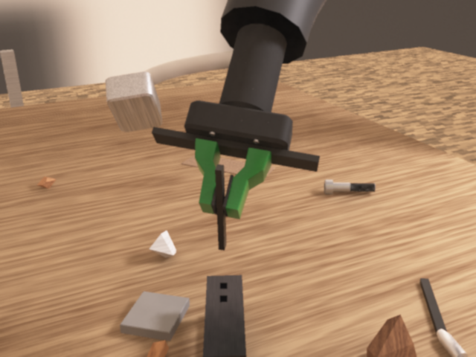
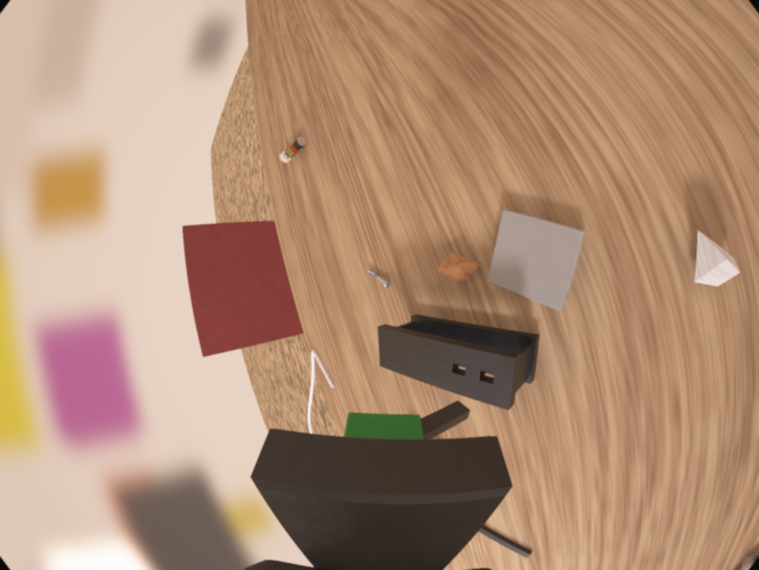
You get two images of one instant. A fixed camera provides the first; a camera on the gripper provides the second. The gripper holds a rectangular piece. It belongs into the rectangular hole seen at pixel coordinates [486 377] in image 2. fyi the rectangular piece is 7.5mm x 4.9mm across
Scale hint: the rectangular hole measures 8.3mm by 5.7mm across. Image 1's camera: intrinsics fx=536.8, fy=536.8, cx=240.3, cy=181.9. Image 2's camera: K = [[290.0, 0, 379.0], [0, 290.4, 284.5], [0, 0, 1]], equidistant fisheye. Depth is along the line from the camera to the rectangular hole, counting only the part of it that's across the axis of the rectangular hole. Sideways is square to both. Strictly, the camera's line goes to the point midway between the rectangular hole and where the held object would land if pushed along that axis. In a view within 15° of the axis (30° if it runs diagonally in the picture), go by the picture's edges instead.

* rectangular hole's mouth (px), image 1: (223,285)
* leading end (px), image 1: (222,247)
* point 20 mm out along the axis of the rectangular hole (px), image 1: (223,264)
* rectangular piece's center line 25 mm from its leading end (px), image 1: (221,222)
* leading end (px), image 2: (462,409)
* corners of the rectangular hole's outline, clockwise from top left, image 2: (479,370), (494,374), (493,384), (478,380)
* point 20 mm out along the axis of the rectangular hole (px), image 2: (466,393)
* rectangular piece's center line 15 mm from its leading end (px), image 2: (436,423)
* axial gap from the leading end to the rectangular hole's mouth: 32.3 mm
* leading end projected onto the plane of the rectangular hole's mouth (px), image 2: (496,380)
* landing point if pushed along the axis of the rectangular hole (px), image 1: (223,281)
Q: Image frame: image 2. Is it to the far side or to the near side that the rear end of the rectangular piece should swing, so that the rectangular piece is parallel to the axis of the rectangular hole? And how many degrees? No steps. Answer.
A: 7° to the near side
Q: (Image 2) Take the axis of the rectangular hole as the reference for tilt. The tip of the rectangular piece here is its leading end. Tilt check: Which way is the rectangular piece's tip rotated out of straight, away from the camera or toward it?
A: The tip is rotated 7° toward the camera.
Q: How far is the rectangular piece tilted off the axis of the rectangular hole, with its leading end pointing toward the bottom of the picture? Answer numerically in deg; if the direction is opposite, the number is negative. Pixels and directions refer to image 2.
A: 8
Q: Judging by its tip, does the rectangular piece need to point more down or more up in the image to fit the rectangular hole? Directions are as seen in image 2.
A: up
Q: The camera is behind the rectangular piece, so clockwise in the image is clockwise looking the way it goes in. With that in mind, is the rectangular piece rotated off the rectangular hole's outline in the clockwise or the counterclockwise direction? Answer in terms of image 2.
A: It's rotated off in the clockwise direction.
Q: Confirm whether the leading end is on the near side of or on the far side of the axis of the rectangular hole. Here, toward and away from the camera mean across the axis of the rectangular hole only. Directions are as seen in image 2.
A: near side
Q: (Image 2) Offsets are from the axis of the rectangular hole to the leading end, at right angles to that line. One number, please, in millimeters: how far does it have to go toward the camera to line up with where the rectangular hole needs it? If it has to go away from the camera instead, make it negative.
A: -3.9 mm
